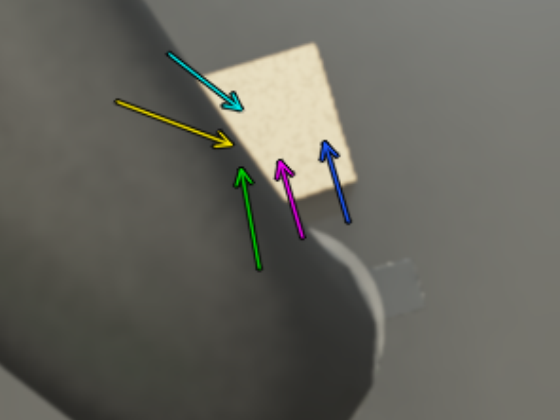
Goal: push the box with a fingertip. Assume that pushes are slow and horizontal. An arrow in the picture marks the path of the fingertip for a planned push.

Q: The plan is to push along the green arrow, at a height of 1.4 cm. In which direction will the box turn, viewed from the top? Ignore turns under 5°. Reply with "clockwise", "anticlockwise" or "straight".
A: clockwise
